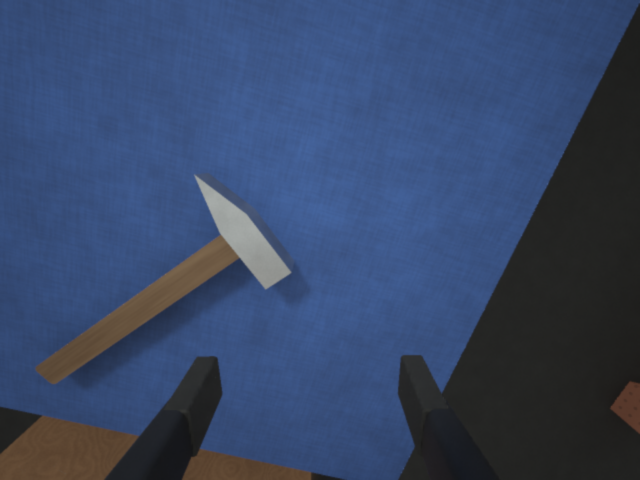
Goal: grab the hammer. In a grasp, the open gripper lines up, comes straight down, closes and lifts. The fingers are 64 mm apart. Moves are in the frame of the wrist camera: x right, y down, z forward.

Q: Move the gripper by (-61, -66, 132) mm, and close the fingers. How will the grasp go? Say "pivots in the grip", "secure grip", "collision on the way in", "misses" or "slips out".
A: secure grip
